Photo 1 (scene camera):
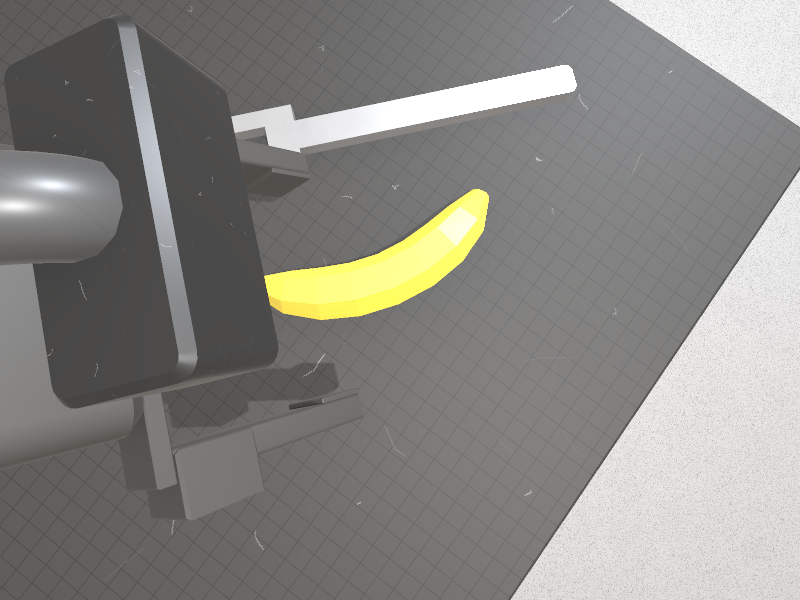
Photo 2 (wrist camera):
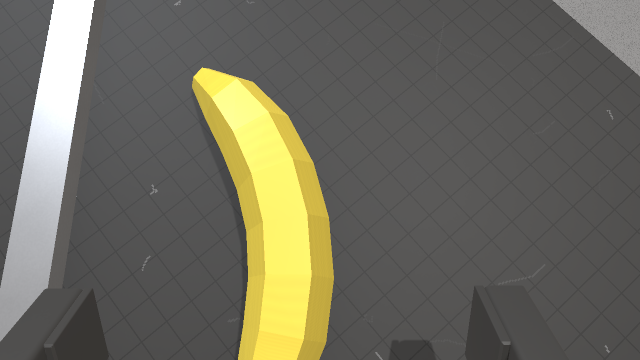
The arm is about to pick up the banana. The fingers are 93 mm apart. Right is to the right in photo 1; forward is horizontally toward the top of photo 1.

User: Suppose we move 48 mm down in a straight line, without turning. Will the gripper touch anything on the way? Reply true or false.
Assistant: true
